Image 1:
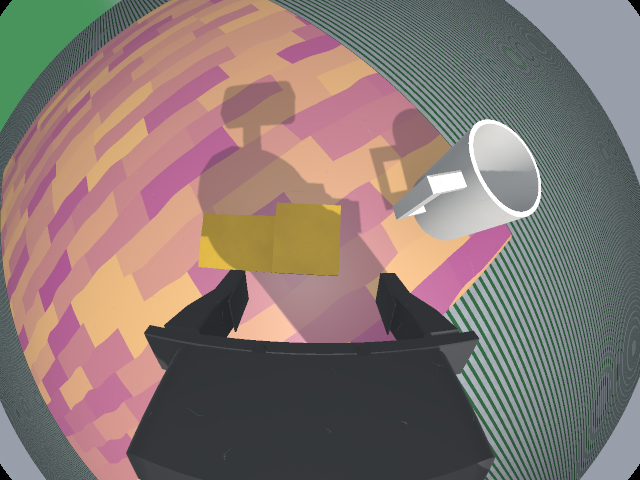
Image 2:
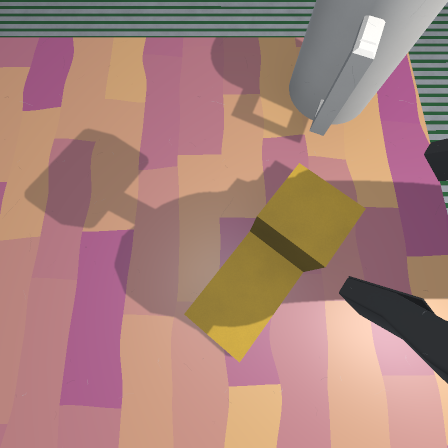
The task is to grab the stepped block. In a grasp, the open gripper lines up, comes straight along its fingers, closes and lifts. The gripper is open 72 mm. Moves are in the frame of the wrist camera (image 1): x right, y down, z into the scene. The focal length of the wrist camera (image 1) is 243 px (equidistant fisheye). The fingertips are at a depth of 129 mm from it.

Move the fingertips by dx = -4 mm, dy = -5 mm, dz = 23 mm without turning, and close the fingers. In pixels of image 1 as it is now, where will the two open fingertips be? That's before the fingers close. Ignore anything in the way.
(251, 271) and (363, 274)

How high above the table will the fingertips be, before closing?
62 mm

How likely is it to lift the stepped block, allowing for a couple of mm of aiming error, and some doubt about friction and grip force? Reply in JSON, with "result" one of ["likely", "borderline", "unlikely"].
{"result": "unlikely"}
